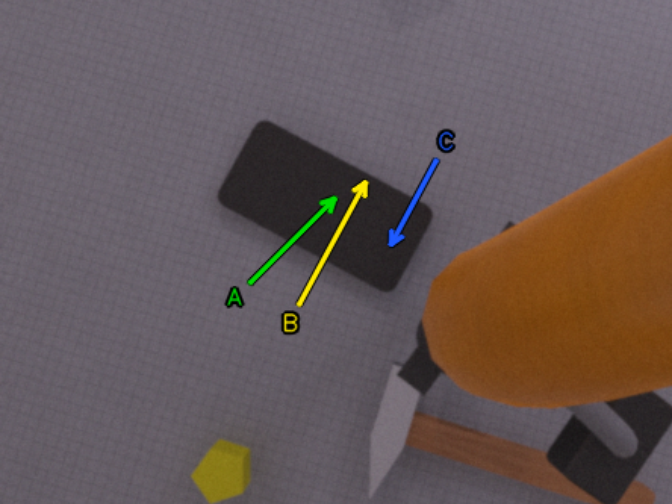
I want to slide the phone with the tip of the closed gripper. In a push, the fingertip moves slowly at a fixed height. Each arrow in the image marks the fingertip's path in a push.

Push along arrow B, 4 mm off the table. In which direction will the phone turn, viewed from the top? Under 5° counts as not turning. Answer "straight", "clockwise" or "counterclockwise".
counterclockwise
